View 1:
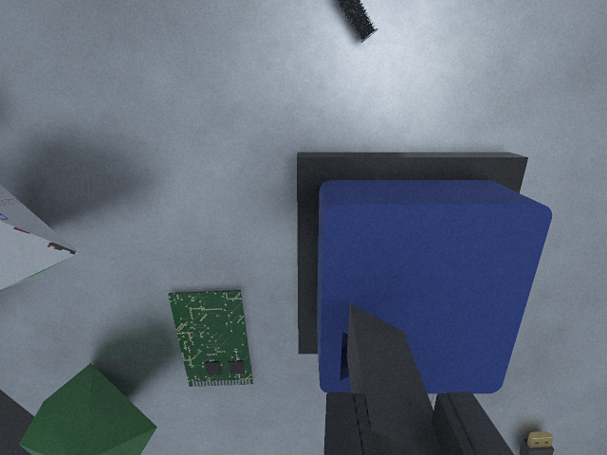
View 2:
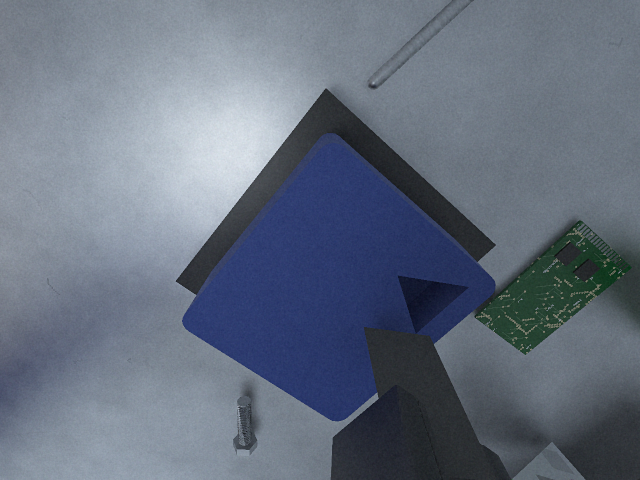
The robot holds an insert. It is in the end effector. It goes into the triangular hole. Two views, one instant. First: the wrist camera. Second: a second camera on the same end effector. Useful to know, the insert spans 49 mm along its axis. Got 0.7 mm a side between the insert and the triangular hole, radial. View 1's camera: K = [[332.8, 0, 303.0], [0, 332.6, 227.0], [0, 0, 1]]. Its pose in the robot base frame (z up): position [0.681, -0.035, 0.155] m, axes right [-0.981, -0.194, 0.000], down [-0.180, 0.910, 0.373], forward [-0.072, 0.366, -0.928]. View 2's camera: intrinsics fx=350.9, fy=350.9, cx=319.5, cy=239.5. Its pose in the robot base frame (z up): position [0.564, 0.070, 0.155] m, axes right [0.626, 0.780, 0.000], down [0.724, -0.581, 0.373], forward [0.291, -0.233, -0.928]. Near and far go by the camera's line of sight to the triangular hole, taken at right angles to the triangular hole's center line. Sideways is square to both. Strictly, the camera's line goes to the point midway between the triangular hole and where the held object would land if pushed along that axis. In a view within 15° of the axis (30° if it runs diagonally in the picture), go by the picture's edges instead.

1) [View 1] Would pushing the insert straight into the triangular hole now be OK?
Not yet. Move the insert 5.2 mm left and 18.7 mm to the far side. Then push it straight in.
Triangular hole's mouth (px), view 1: (359, 357)
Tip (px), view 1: (366, 330)
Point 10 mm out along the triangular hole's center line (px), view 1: (363, 376)
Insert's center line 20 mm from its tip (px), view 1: (375, 372)
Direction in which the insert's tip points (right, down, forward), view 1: [0.03, -0.36, 0.93]
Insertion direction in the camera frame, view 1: [0.00, -0.37, 0.93]
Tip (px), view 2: (391, 346)
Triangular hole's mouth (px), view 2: (427, 299)
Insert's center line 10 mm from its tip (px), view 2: (398, 367)
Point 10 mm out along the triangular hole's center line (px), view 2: (436, 315)
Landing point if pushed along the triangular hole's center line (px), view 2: (388, 333)
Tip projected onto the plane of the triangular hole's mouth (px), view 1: (363, 318)
